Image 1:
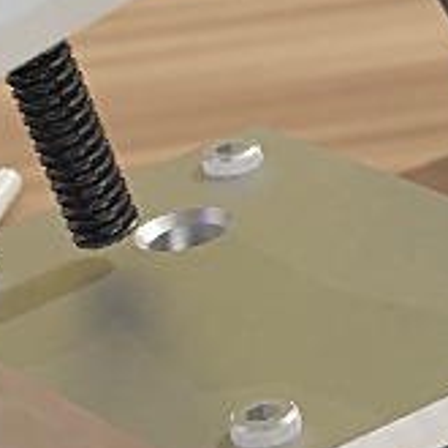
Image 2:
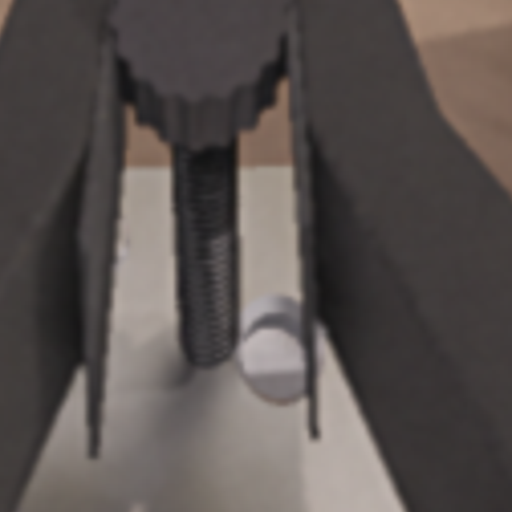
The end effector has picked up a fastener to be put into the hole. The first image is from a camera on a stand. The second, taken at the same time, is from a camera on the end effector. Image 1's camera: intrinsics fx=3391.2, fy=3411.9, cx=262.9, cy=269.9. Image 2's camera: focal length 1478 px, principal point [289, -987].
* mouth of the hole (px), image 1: [184, 229]
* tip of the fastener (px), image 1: [107, 232]
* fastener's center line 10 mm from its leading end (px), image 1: [55, 104]
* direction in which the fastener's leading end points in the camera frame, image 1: [0.33, 0.84, 0.43]
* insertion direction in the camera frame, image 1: [0.19, 0.90, 0.38]
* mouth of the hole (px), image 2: [279, 348]
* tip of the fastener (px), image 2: [209, 332]
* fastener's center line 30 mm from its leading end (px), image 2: [202, 62]
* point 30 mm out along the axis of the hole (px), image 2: [347, 86]
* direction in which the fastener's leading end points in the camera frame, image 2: [0.00, 0.93, 0.36]
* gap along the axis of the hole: 2 mm
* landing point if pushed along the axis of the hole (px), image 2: [205, 347]
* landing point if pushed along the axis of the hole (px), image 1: [113, 257]
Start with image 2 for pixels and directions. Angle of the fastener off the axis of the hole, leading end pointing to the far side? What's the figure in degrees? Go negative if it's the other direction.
3
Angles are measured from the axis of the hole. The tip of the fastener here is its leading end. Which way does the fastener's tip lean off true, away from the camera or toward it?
Away
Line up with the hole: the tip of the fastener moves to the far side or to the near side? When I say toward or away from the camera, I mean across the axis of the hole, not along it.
far side
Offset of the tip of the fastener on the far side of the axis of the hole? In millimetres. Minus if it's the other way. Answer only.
-2
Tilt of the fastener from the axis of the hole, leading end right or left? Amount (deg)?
right, 9 degrees
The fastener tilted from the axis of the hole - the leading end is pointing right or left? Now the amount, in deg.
right, 9 degrees
